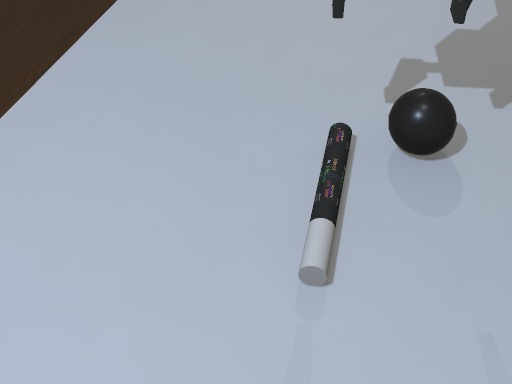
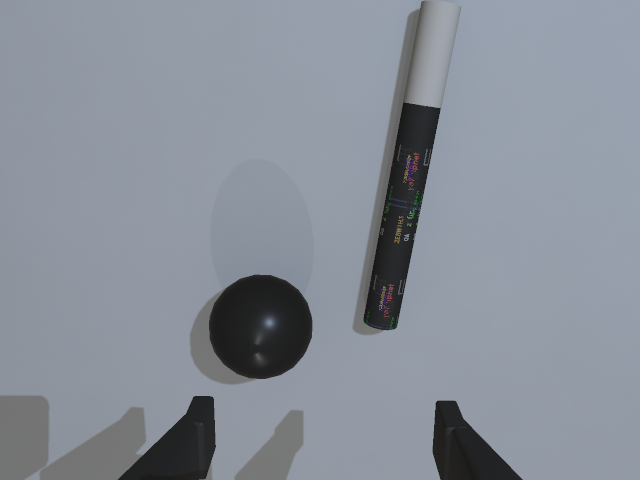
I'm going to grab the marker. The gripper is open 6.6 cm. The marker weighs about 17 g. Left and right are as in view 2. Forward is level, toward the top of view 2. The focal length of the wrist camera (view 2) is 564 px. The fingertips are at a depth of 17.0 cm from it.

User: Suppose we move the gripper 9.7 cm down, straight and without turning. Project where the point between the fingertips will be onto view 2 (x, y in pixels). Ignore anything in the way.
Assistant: (325, 306)

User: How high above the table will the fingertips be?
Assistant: 0.6 cm

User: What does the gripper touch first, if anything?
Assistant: The ball

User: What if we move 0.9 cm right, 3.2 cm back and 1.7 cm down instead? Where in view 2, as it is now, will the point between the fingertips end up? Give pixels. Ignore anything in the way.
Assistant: (351, 477)

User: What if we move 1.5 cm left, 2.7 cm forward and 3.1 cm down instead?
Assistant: (280, 303)

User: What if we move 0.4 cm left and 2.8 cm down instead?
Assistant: (313, 378)

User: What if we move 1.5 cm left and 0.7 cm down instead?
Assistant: (276, 411)

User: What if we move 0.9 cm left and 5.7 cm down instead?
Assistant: (303, 342)

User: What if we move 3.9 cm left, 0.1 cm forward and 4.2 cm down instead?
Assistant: (222, 358)

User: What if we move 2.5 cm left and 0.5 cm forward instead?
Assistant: (242, 410)
